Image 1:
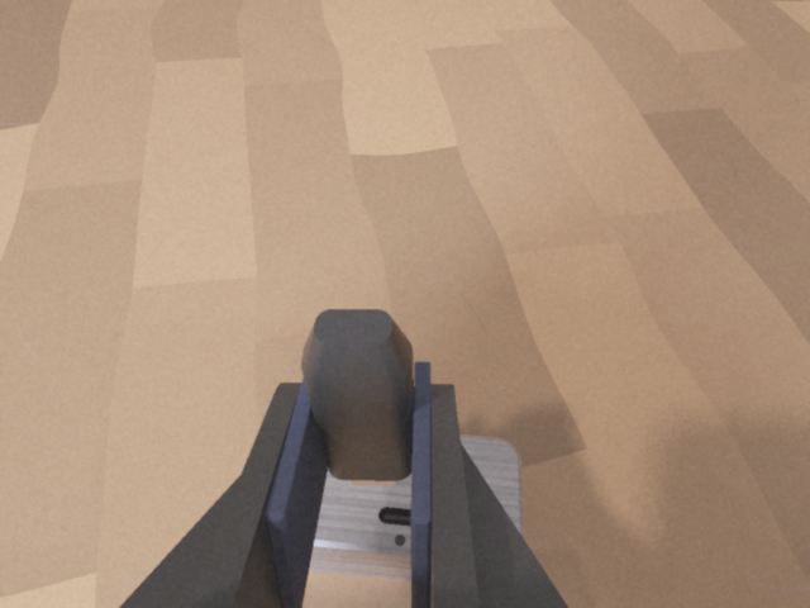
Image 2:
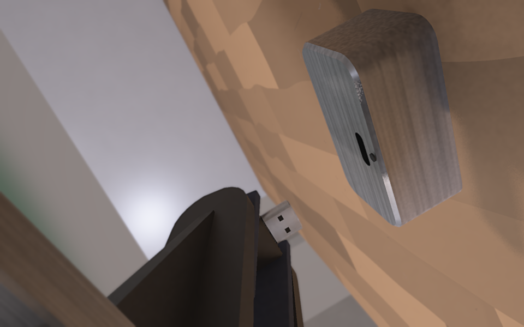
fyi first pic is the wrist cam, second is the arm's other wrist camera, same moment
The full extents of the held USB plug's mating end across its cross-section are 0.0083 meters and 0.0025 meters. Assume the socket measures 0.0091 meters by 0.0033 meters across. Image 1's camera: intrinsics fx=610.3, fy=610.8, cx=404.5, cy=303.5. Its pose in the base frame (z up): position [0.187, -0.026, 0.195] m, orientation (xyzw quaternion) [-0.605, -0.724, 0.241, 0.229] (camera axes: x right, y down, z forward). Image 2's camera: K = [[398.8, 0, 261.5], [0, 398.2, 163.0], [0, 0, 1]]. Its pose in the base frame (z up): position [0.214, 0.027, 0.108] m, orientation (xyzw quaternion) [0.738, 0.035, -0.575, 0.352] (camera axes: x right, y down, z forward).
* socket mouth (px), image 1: (402, 516)
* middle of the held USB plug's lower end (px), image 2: (295, 213)
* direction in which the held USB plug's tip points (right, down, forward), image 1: [0.02, 0.65, 0.76]
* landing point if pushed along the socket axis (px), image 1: (374, 522)

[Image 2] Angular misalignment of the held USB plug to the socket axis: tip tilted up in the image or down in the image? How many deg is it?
up, 2.1°
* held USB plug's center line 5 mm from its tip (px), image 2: (276, 225)

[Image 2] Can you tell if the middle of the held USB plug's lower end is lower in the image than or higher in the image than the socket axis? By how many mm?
lower, 5.1 mm

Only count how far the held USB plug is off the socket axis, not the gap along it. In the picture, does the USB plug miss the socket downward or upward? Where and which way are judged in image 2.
It misses downward in the picture.

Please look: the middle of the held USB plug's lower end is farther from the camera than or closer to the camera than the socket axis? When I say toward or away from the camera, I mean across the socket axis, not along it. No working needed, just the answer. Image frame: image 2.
farther
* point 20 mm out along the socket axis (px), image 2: (285, 192)
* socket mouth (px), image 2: (362, 149)
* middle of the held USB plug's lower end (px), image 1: (374, 479)
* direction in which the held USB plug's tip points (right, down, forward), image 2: [0.85, -0.52, 0.04]
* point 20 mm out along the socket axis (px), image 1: (406, 473)
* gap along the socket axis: 20.1 mm
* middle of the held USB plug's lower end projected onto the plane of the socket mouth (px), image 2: (372, 170)
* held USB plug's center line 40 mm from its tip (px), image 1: (353, 326)
